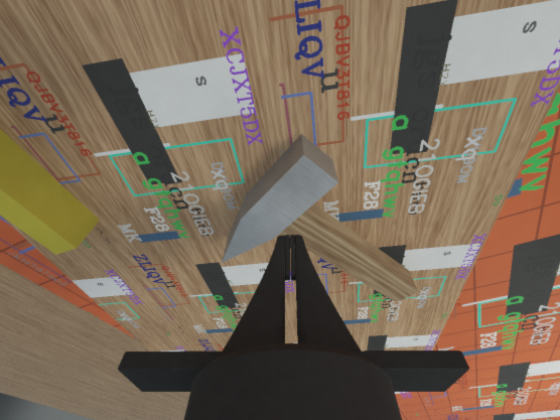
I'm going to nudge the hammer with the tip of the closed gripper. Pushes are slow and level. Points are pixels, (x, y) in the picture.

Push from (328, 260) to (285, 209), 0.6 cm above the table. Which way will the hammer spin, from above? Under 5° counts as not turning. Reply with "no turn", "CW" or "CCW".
CCW
